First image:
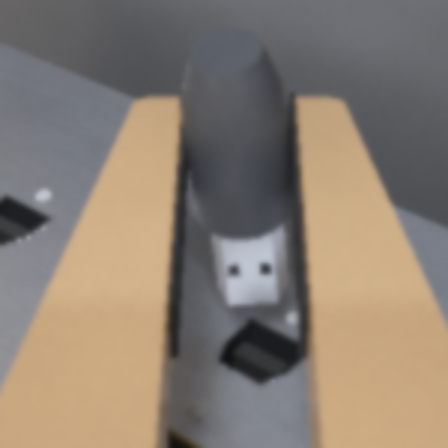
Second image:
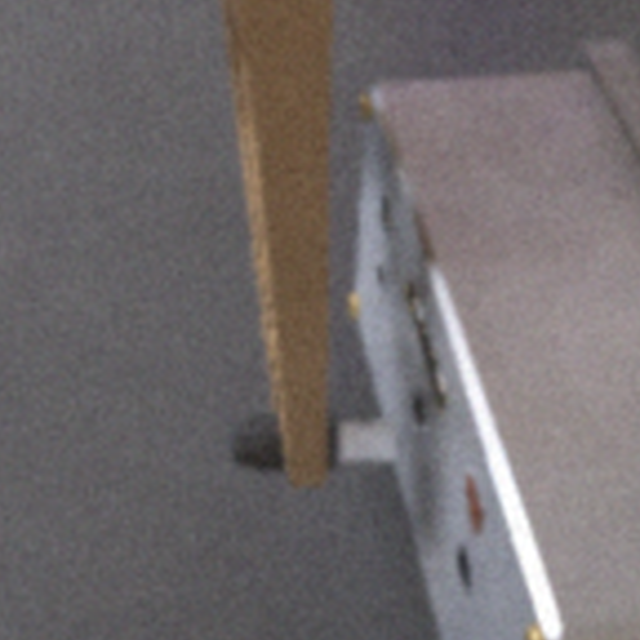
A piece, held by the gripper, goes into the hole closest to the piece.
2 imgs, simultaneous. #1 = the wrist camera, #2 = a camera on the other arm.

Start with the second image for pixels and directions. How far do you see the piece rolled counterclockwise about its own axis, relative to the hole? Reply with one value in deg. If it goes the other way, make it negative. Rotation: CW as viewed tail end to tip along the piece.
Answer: +37.9
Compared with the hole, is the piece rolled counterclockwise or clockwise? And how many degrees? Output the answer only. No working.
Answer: 37.9° counterclockwise
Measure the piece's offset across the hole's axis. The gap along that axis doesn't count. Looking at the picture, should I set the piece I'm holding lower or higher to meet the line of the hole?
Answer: higher
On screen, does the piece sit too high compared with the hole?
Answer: No
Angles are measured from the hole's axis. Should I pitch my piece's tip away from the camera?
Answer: No.
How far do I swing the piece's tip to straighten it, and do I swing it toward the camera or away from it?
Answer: 4.0°, toward the camera
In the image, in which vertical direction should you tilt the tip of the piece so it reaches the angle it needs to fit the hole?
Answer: Up
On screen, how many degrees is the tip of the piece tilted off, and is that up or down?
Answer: 3.9°, down
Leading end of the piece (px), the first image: (253, 282)
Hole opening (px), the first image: (260, 353)
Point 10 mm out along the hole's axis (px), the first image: (258, 286)
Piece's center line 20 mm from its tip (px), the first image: (238, 150)
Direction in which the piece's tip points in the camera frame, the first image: [0.09, 0.80, 0.60]
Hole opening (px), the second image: (419, 409)
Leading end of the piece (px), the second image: (392, 438)
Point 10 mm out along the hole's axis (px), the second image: (371, 414)
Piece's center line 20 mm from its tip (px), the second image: (295, 441)
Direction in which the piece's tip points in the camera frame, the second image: [0.98, 0.03, 0.19]
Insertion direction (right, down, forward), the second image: [0.99, -0.06, 0.14]
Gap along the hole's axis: 6 mm
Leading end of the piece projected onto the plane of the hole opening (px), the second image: (421, 435)
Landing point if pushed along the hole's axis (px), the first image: (254, 321)
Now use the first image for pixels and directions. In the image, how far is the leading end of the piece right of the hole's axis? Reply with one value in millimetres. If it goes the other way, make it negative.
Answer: -1
